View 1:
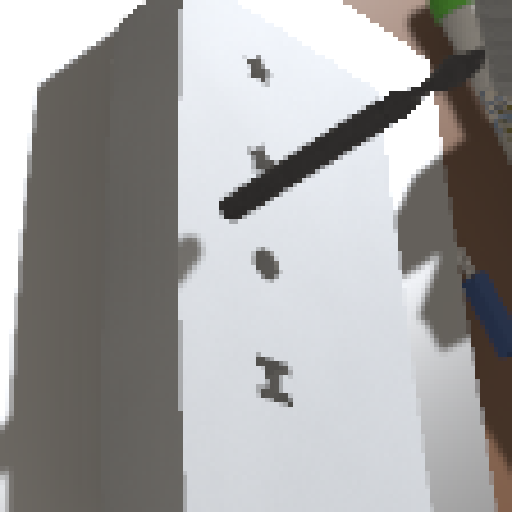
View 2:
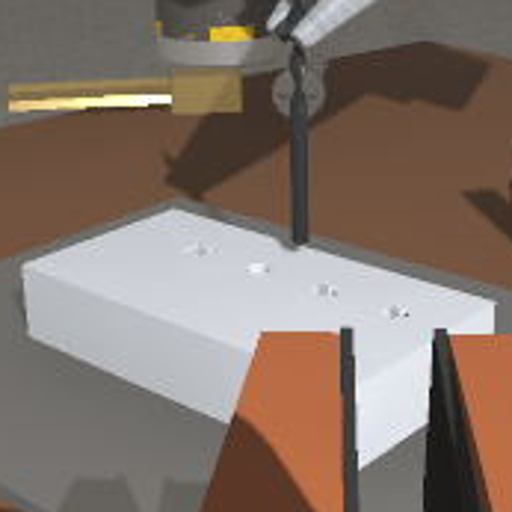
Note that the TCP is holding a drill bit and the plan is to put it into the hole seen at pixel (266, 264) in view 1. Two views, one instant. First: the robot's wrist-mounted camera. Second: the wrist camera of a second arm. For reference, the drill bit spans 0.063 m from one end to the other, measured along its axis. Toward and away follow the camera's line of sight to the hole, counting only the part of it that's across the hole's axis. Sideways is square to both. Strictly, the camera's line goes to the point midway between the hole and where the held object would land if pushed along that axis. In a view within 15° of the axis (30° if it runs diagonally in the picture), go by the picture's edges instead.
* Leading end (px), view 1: (227, 211)
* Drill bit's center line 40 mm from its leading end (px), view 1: (464, 64)
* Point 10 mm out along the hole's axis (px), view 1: (318, 234)
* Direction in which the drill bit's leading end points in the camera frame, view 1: [-0.79, 0.36, 0.49]
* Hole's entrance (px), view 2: (258, 269)
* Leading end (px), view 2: (300, 242)
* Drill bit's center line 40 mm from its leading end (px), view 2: (297, 56)
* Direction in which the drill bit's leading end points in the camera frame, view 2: [0.00, 0.94, 0.33]
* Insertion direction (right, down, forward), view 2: [-0.01, 0.94, 0.33]
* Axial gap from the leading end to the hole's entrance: 3.6 mm
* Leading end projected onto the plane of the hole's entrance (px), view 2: (300, 257)
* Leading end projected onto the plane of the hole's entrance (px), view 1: (210, 222)

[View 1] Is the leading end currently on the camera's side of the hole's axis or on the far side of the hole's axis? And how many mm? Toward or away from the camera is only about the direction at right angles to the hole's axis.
Camera's side, 5.9 mm

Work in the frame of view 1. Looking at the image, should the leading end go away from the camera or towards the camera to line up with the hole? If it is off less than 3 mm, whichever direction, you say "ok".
Away

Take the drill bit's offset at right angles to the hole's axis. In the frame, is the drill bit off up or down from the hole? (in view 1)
up

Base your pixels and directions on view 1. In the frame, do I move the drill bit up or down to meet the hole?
down

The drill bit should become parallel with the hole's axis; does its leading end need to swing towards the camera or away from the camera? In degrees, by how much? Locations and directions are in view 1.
0°

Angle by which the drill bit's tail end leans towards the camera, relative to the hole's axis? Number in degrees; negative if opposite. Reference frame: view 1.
0
